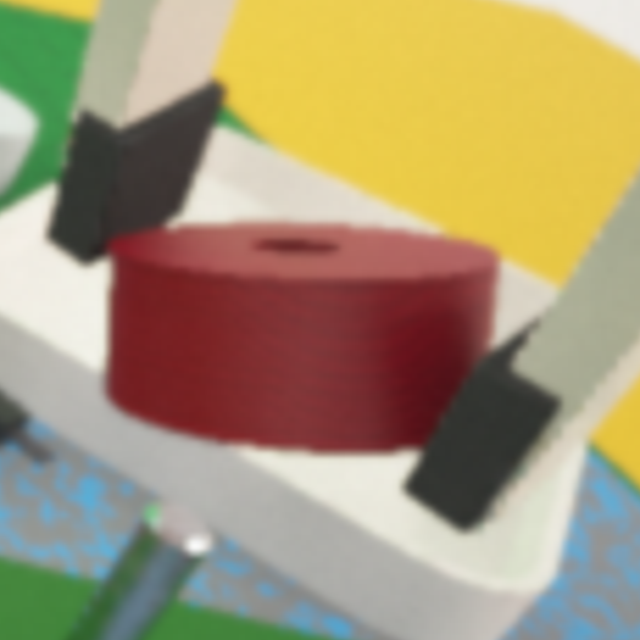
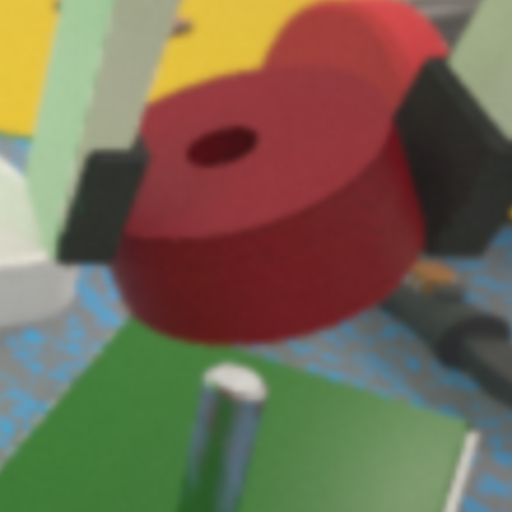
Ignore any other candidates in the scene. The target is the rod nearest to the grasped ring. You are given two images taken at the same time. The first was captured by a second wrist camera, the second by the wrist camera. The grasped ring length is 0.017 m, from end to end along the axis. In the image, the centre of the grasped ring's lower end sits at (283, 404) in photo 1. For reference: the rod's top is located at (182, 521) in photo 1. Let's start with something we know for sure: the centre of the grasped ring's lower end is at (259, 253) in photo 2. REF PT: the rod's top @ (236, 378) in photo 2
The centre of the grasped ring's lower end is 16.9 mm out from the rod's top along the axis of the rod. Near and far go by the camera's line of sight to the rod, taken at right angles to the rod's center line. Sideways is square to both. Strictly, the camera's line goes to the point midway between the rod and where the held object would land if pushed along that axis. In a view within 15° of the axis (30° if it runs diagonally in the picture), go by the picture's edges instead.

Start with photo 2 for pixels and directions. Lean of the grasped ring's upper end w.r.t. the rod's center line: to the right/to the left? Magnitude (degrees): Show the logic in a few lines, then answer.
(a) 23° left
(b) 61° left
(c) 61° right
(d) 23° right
Leading end at (259, 253)
10 mm back along its center line: (237, 189)
If it were straight, that would be at (275, 180)
The difference has a component of 35.7 px to the left
At about 9.19 px/mm, that's 35.7 / 9.19 = 3.9 mm
Its upper end leans asin(3.9 / 10) = 23° that way, so its leading end points to the right
Answer: a

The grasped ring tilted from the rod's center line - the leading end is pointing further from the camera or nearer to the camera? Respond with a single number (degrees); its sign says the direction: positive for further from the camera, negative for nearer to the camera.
15

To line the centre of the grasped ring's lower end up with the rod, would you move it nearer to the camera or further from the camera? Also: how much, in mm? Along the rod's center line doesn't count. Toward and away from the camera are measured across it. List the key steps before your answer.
Photo 2: leading end at (259, 253), rod at (236, 378)
Photo 1: leading end at (283, 404), rod at (182, 521)
Let g be the gap along the axis, d the offset away from photo 2's camera, and s the offset to the right in photo 2
s ≈ -0.5 mm
In photo 2 it looks 16.0 mm out along the axis: 0.85 g + 0.52 d = 16.0
In photo 1 it looks 1.8 mm across the axis (right is positive): 0.72 d + 0.69 s = 1.8
Solving: g = 17.0 mm, d = 3.0 mm
Answer: nearer, 3.0 mm
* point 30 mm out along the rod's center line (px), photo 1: (329, 299)
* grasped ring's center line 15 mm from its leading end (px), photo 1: (293, 261)
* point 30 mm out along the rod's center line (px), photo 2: (283, 167)
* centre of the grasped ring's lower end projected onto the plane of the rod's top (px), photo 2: (234, 365)
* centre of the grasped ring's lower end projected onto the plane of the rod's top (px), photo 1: (204, 522)

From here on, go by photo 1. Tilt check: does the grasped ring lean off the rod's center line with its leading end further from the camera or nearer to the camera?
nearer

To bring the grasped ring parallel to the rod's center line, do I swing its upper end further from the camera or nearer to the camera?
nearer
